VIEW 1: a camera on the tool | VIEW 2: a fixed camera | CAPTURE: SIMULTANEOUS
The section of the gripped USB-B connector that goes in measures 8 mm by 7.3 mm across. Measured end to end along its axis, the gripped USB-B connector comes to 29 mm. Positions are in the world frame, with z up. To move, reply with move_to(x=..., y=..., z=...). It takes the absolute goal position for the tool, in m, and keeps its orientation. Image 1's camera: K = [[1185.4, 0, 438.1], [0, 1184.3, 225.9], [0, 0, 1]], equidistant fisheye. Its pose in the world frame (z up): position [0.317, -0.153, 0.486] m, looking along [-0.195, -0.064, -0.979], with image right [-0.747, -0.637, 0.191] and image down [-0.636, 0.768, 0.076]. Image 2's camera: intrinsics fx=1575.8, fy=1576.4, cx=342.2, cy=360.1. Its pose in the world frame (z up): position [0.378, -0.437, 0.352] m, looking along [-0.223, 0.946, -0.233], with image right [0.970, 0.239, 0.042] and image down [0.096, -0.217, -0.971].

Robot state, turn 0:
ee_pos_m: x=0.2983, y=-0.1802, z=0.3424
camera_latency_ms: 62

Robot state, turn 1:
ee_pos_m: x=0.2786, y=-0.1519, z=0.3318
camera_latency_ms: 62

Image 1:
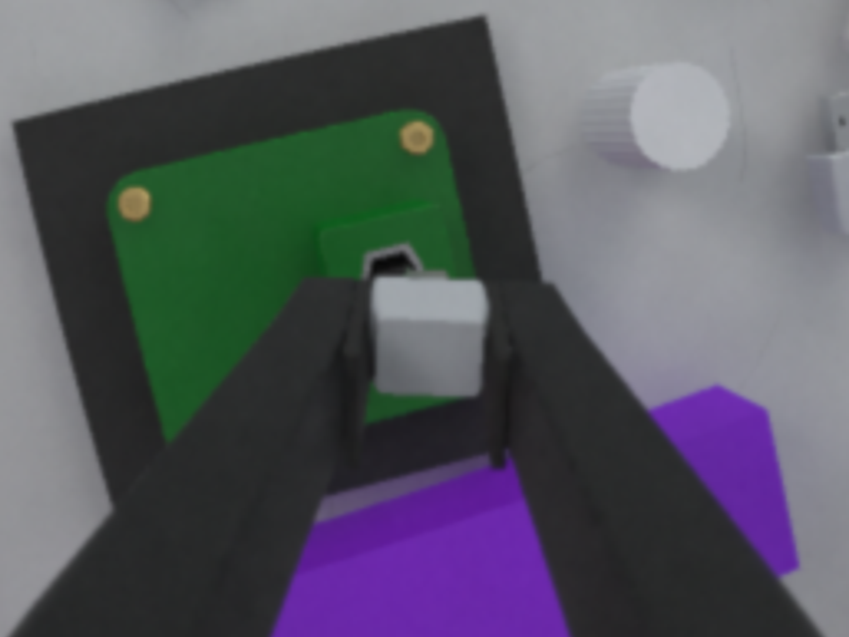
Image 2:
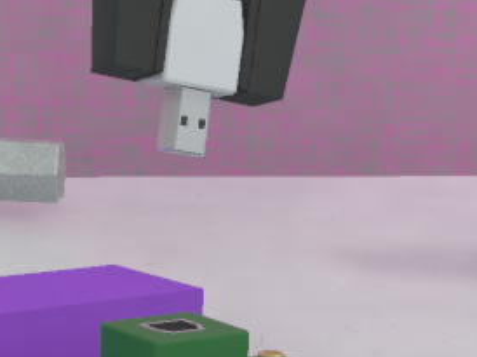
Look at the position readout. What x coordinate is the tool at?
0.2786
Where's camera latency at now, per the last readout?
62 ms
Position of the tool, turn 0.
x=0.2983, y=-0.1802, z=0.3424
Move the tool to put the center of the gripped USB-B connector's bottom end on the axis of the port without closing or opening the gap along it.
move_to(x=0.2774, y=-0.1512, z=0.3318)
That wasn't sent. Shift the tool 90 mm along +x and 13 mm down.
move_to(x=0.3686, y=-0.1519, z=0.3188)
